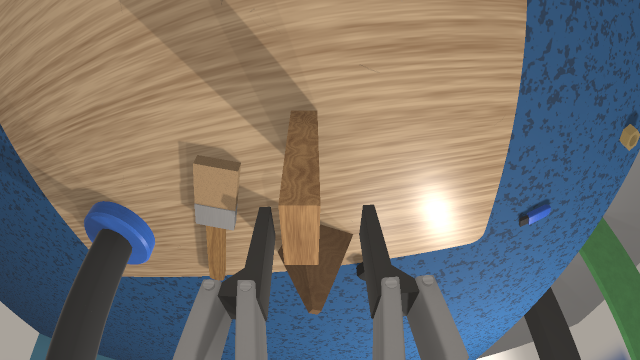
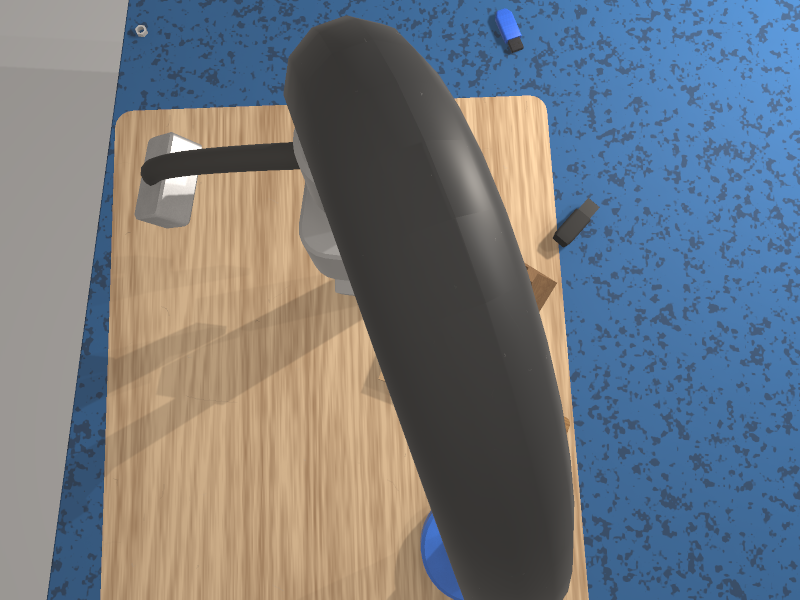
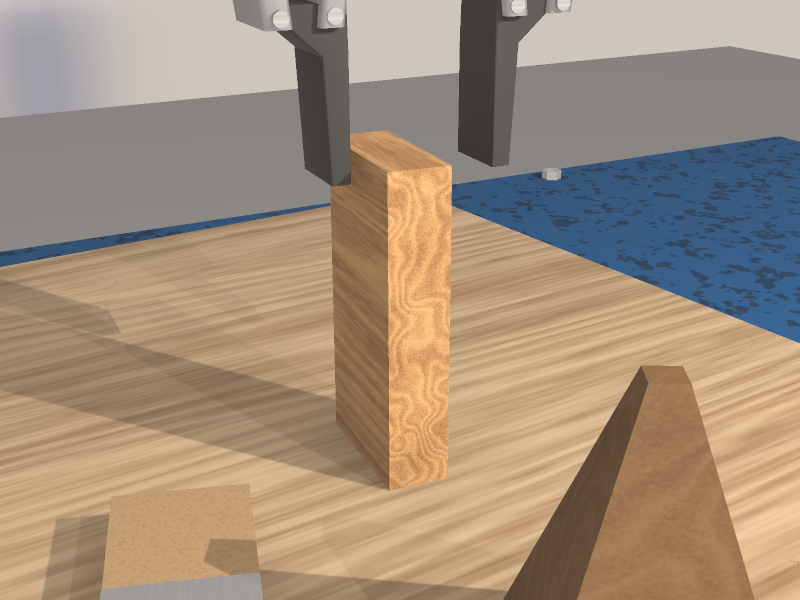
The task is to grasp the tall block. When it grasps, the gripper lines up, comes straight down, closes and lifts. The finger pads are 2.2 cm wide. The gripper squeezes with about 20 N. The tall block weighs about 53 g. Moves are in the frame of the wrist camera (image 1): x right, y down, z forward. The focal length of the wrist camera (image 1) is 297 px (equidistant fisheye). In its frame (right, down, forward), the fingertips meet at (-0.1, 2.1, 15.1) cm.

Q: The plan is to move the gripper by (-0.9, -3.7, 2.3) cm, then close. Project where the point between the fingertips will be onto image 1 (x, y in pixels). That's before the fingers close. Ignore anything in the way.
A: (302, 153)

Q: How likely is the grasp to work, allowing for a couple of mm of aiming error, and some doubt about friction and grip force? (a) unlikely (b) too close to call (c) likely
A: c

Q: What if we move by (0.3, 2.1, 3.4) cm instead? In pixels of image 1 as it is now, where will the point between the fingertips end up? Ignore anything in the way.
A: (322, 247)

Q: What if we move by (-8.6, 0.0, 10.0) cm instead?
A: (220, 204)

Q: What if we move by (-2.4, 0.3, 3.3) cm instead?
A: (279, 218)

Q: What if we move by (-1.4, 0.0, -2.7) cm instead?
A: (284, 230)
